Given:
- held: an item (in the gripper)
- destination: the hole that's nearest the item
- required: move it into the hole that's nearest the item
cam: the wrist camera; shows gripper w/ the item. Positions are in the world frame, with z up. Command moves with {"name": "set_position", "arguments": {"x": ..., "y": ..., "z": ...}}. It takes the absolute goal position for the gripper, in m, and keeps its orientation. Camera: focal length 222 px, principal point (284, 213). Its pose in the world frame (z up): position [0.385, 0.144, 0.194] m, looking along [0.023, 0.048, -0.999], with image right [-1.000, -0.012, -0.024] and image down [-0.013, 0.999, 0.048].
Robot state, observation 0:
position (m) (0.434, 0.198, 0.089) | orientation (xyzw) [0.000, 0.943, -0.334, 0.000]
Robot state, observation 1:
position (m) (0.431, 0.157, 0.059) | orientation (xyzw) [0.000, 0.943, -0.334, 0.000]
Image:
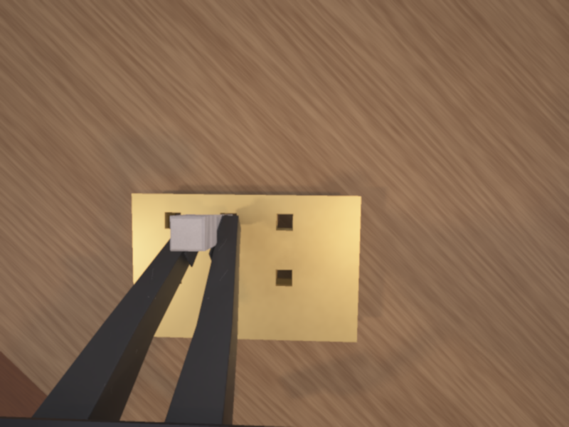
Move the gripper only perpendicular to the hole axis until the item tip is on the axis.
{"name": "set_position", "arguments": {"x": 0.431, "y": 0.157, "z": 0.059}}
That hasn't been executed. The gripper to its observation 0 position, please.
{"name": "set_position", "arguments": {"x": 0.434, "y": 0.198, "z": 0.089}}
